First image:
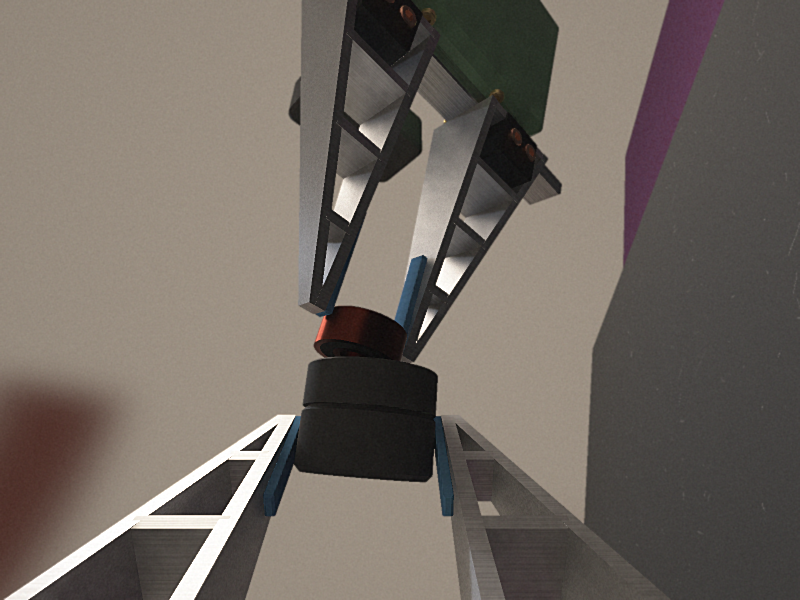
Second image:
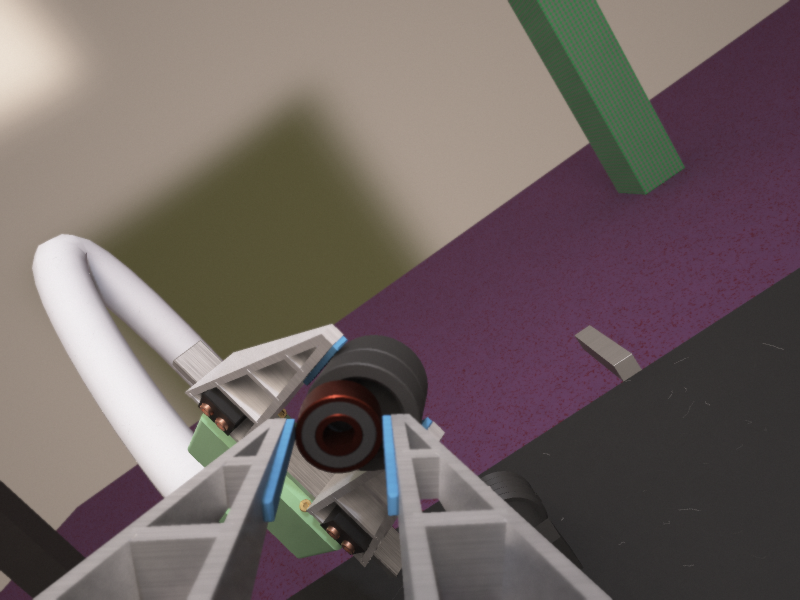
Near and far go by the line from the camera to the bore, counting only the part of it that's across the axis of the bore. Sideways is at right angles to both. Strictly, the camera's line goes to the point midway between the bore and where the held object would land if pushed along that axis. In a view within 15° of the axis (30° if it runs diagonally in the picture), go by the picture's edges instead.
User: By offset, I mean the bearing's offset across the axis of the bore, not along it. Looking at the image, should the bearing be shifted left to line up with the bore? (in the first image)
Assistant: No
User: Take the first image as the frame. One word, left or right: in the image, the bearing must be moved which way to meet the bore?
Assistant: right
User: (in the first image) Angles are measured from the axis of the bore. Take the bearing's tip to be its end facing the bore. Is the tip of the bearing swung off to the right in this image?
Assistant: No.
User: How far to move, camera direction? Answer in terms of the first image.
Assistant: 1.8 mm away from the camera.
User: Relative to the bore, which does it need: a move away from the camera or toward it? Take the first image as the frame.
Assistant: away
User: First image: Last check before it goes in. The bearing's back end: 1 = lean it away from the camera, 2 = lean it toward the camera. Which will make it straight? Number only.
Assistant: 2
